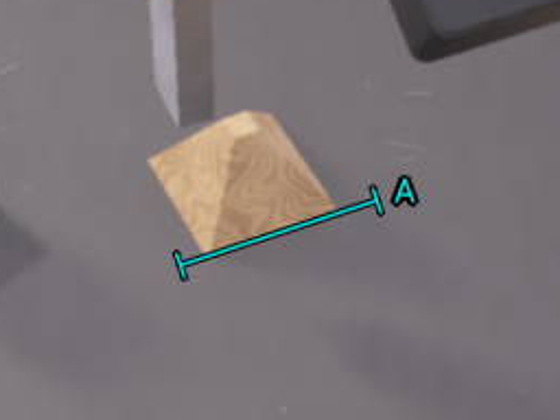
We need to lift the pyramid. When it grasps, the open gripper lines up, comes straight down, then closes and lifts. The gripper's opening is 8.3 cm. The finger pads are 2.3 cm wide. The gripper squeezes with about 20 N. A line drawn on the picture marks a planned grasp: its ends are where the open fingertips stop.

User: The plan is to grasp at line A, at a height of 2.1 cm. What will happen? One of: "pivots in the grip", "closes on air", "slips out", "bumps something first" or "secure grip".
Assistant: closes on air
